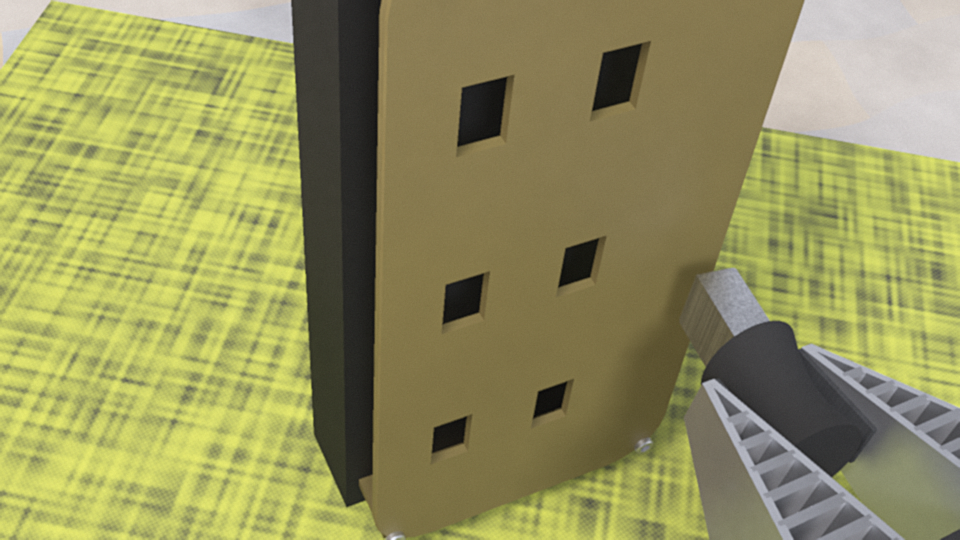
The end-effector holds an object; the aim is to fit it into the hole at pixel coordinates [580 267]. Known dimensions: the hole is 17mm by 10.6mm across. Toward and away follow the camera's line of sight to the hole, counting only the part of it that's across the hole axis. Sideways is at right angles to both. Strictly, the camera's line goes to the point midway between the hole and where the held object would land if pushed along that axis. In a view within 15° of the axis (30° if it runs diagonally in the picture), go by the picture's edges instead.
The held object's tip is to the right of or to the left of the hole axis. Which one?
right
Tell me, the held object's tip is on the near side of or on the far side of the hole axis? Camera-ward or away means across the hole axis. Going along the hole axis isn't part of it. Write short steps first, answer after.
Tip at (705, 293), hole at (580, 267)
Gap along the axis ≈ 9.8 mm
Pushed straight in, it lands at (684, 265)
Its miss has a component of 58.1 px to the far side
Scale that way ≈ 2.21 px/mm
Offset = 58.1 / 2.21 = 26.3 mm
Final answer: far side
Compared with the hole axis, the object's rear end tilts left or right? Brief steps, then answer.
Tip at (705, 293)
30 mm back along its center line: (766, 392)
If it were straight, that would be at (777, 388)
The difference has a component of 11.3 px left
At about 4.52 px/mm, that's 11.3 / 4.52 = 2.5 mm
Its rear end leans asin(2.5 / 30) = 5° that way, so its tip points right
Final answer: left
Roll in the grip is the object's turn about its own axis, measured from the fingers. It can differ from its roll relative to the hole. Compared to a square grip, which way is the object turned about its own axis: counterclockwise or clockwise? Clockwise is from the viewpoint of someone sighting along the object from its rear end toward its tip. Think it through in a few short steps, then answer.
Across its tip, its midline runs from (687, 297) to (723, 290)
Square in the fingers, that would run from (688, 295) to (722, 291)
So it's rolled about 8° counterclockwise
Final answer: counterclockwise
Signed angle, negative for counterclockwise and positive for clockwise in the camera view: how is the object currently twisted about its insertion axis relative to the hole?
3°
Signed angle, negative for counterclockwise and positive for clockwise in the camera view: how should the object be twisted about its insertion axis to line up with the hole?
-3°
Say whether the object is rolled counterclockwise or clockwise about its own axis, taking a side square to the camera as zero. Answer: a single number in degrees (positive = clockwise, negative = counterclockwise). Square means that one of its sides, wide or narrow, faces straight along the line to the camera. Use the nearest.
34
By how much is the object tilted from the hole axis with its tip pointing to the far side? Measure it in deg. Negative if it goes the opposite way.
3
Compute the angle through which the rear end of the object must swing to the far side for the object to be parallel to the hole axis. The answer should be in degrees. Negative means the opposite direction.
3
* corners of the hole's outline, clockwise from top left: (565, 247), (606, 235), (595, 284), (555, 297)
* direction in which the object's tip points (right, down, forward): [-0.33, -0.72, 0.61]
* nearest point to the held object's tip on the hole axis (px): (601, 297)
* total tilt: 6 degrees
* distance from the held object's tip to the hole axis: 32.9 mm
